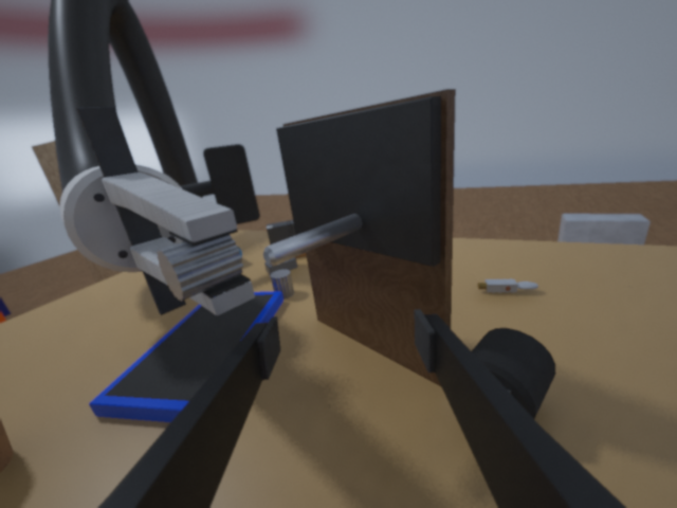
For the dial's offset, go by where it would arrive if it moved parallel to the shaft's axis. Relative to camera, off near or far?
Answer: Far
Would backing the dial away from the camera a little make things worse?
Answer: Yes
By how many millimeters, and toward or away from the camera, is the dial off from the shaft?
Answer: 2.4 mm away from the camera.
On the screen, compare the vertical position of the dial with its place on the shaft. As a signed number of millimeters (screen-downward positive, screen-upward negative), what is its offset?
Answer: -6.2 mm
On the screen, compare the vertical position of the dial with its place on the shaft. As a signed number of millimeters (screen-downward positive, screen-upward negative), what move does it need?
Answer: +6.2 mm
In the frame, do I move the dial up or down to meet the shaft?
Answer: down
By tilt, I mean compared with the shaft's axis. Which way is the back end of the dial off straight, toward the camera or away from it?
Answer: Toward the camera, by 2°.
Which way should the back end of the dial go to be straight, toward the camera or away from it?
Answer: Away from the camera, by 2°.
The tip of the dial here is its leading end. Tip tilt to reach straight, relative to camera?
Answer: 2° toward the camera.
